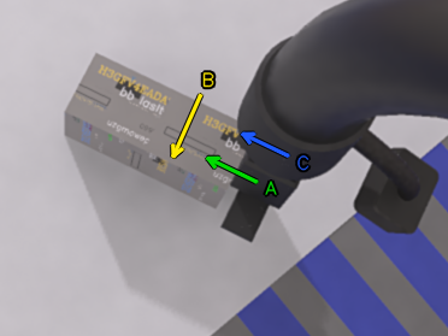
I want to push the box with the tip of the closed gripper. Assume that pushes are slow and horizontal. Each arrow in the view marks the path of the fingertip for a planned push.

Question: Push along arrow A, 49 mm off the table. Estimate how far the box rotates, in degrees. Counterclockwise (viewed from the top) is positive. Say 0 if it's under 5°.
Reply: 0
